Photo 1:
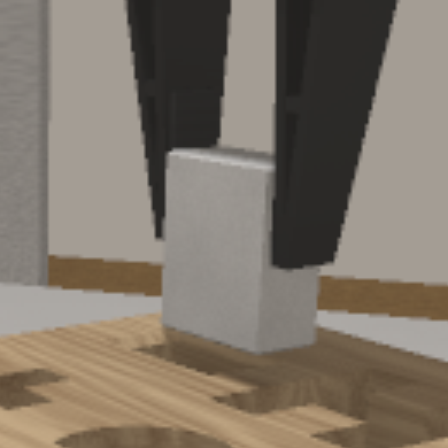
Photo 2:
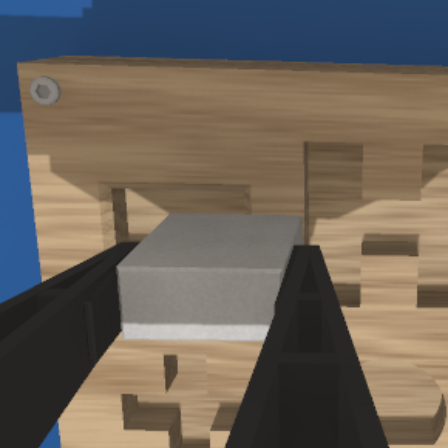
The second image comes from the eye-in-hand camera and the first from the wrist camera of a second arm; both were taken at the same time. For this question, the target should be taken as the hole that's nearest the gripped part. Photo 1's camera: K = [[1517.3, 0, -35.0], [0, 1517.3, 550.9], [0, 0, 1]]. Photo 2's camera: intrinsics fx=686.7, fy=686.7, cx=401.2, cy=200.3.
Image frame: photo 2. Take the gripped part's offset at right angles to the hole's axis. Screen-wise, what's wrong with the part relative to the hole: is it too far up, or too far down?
It's too far down on the screen.
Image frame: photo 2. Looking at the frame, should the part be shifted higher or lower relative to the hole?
Higher
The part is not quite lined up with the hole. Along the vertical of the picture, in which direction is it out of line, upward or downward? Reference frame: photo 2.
Downward
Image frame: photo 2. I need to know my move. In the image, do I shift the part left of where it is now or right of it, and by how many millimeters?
Left of it, 14.4 mm
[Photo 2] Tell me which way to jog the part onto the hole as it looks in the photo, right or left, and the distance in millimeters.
Left, 14.4 millimeters
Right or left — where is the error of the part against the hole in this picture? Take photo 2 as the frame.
Right
